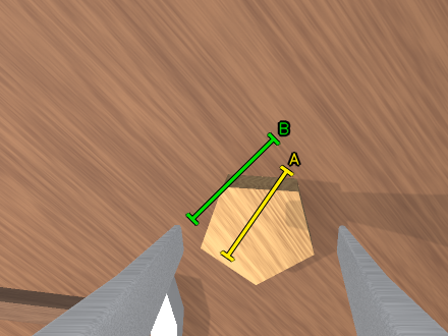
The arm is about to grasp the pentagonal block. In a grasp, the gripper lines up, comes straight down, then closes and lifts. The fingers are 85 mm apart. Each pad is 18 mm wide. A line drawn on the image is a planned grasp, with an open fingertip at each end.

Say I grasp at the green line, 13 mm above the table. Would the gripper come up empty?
Yes
